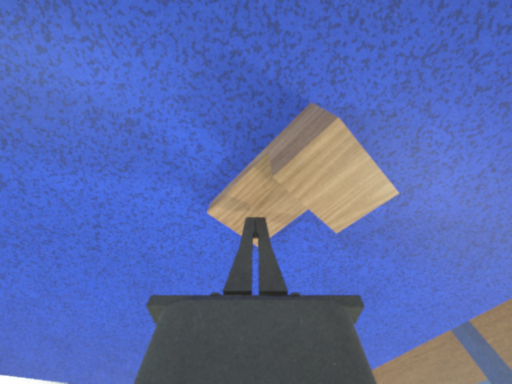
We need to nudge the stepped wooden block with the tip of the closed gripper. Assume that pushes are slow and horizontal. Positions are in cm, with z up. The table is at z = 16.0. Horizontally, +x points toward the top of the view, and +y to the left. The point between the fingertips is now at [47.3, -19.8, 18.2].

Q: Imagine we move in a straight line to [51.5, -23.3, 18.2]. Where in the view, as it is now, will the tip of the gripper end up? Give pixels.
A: [308, 170]

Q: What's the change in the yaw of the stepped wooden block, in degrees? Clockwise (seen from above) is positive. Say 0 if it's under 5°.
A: 0
